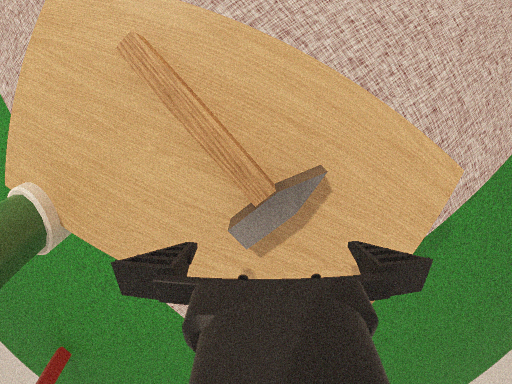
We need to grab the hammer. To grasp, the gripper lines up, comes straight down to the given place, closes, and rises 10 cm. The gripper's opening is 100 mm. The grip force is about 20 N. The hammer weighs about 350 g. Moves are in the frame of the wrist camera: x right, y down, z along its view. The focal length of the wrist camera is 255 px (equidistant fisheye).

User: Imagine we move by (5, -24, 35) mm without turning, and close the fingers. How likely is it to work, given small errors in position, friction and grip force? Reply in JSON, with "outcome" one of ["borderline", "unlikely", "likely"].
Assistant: {"outcome": "borderline"}

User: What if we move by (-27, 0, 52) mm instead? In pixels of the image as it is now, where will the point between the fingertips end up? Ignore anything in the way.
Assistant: (237, 233)

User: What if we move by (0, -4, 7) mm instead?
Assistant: (273, 237)

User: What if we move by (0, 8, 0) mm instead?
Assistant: (273, 257)

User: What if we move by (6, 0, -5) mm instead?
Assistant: (283, 247)
